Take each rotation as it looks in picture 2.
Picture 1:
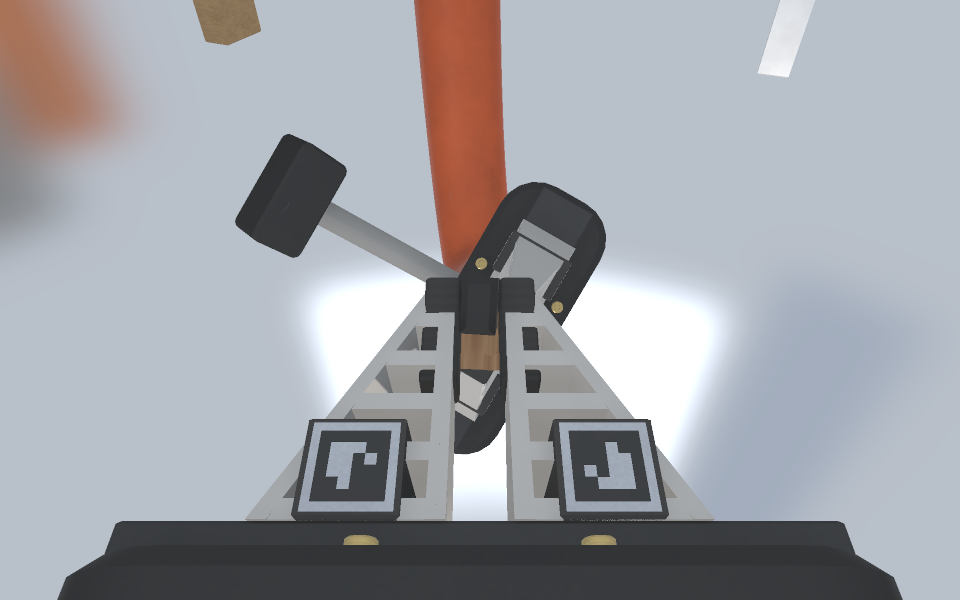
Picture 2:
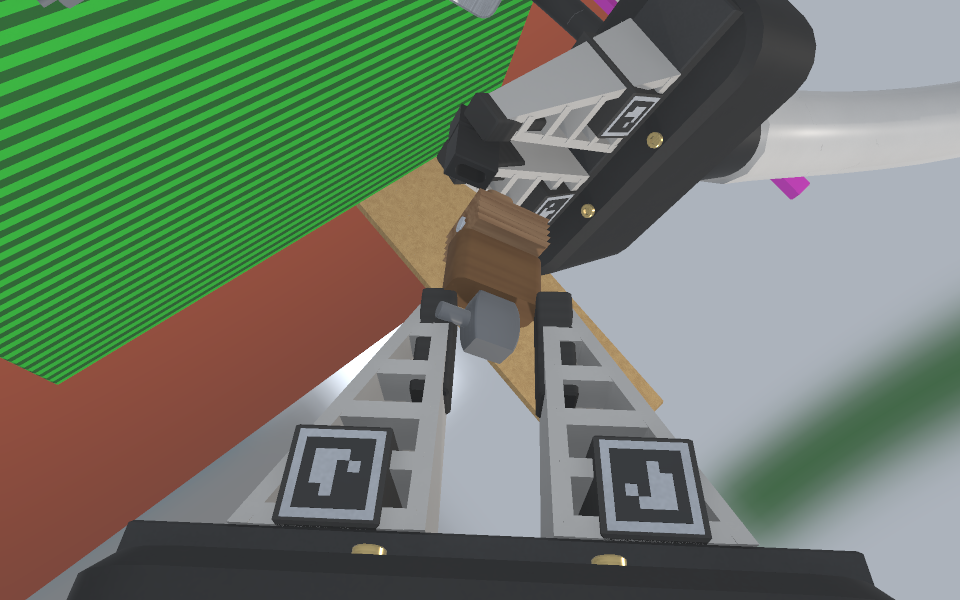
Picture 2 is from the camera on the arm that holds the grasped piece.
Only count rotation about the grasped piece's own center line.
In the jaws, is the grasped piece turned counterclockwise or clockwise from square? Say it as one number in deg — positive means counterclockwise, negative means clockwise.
-28
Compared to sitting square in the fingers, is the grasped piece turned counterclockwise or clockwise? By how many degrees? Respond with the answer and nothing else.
28 deg clockwise
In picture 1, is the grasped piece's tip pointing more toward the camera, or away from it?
Toward
